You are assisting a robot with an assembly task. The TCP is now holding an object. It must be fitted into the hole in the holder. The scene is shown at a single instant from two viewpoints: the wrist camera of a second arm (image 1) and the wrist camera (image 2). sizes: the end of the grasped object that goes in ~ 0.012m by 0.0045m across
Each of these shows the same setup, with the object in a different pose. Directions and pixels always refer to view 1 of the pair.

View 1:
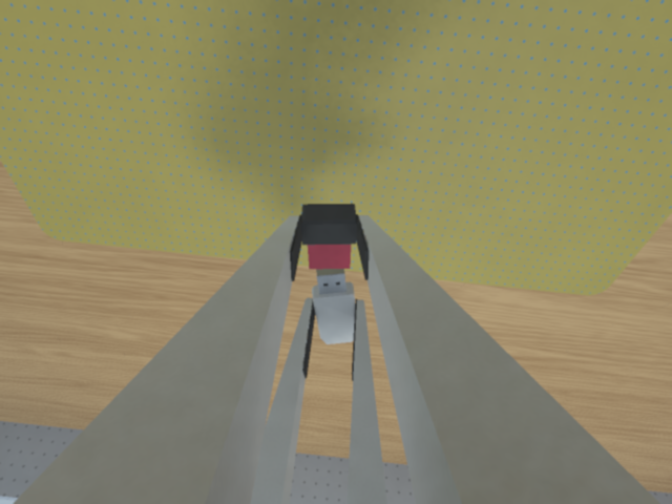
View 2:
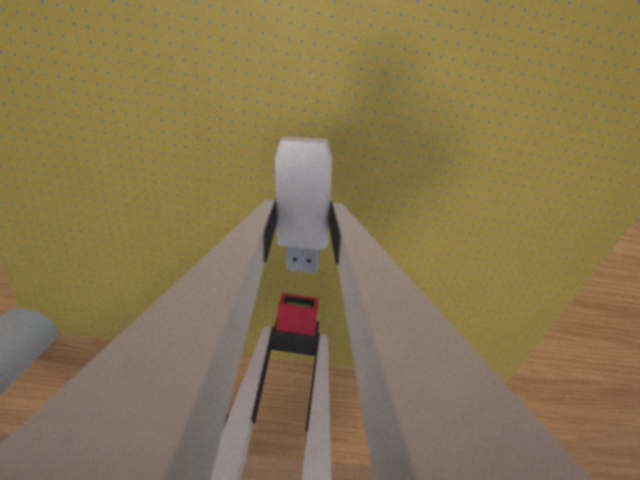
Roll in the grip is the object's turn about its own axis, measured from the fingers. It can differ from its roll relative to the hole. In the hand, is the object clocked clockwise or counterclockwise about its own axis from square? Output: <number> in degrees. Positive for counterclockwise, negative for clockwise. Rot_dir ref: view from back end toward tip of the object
-9
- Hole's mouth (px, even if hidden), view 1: [329, 261]
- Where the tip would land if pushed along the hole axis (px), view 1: [330, 251]
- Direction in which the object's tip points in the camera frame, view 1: [-0.08, -0.72, -0.69]
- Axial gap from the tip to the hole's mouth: 11.7 mm

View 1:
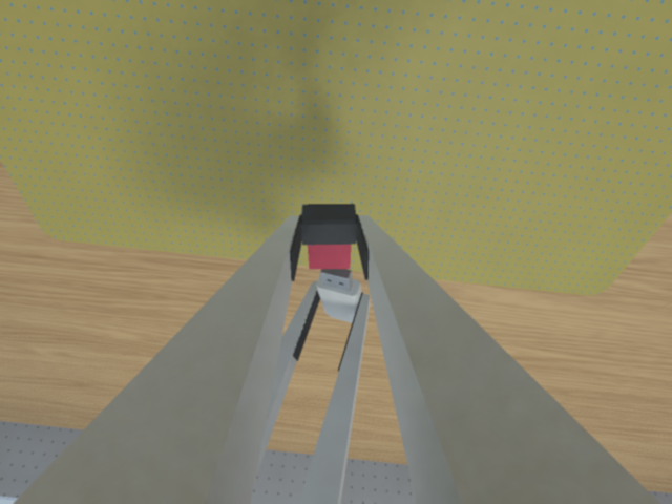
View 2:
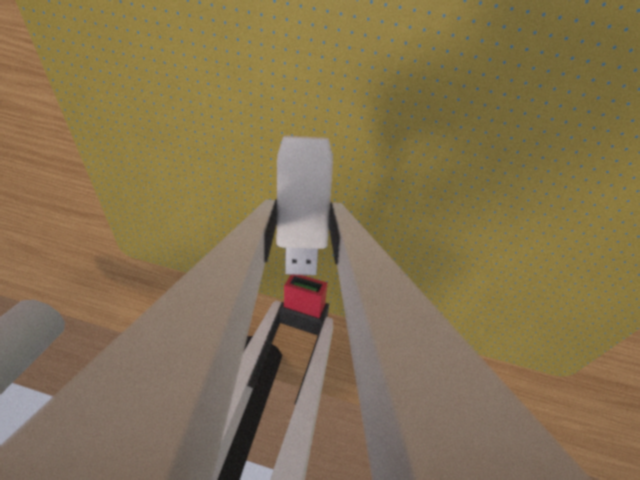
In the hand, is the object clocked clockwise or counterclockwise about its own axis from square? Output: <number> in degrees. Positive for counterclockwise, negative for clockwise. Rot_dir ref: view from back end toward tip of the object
0
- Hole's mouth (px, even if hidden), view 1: [329, 261]
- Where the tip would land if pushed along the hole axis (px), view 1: [335, 261]
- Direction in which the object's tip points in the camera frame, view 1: [-0.09, -0.50, -0.86]
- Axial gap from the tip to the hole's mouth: 5.6 mm

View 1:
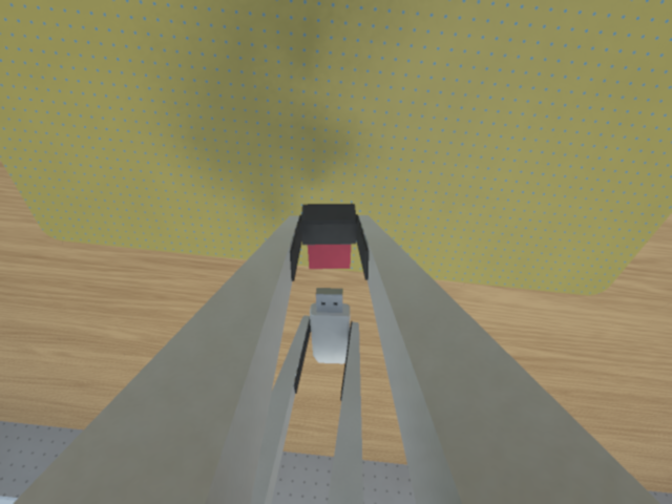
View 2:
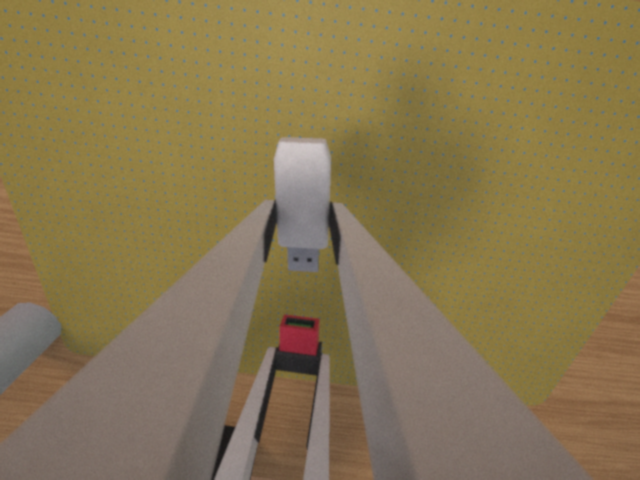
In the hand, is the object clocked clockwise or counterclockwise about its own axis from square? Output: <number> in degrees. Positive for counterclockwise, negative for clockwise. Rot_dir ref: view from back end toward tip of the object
-6
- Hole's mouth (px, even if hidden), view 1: [329, 261]
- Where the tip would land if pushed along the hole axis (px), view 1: [328, 253]
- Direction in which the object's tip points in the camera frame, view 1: [-0.01, -0.78, -0.63]
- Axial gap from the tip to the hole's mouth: 23.5 mm

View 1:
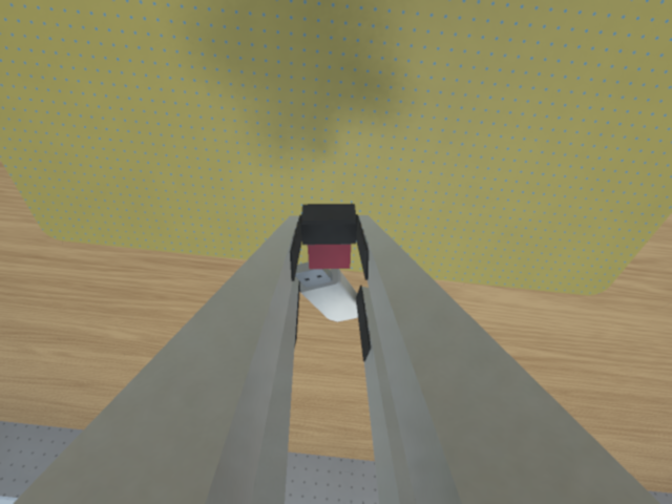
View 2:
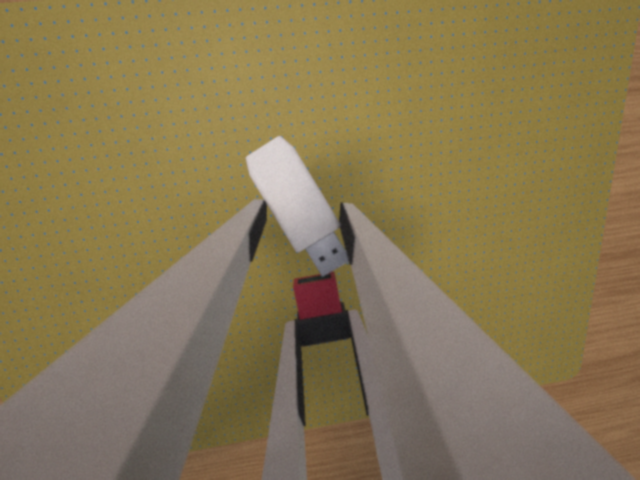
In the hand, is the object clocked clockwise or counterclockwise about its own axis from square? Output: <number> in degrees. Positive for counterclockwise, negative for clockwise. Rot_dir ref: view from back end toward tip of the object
-7
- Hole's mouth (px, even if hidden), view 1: [329, 261]
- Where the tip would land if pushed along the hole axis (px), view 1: [306, 261]
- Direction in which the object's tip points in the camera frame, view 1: [-0.35, -0.50, -0.79]
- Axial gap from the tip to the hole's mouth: 2.6 mm
